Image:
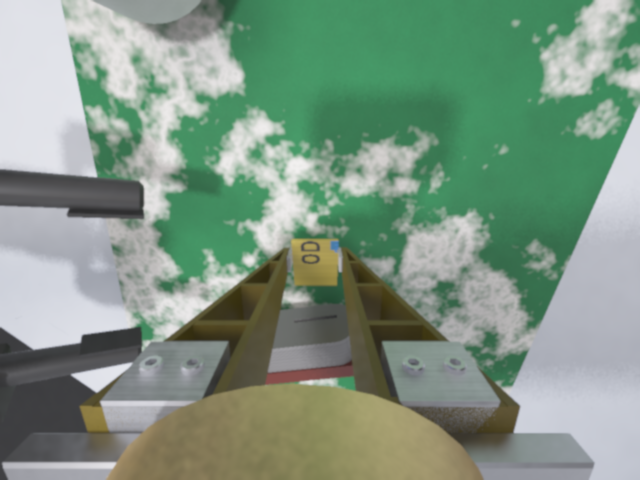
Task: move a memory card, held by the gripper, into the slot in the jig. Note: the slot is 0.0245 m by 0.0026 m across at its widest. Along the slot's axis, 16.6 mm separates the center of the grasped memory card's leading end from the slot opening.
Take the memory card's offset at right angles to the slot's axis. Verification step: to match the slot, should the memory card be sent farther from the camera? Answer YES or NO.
NO
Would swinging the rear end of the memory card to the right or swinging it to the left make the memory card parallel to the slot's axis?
Left
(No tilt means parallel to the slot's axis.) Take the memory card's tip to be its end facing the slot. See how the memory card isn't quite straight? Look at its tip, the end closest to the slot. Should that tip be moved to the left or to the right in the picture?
Right
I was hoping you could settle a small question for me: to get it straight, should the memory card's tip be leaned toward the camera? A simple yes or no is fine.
Yes
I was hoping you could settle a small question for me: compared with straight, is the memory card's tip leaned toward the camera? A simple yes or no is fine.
No
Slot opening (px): (315, 318)
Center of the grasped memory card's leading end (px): (315, 284)
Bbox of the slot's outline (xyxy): [293, 314, 337, 322]
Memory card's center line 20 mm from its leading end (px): (315, 257)
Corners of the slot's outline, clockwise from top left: (294, 319), (336, 314), (337, 317), (293, 322)
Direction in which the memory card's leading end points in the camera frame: [0.00, 0.80, 0.61]
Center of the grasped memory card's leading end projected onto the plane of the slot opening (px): (320, 308)
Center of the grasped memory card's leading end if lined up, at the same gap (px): (310, 293)
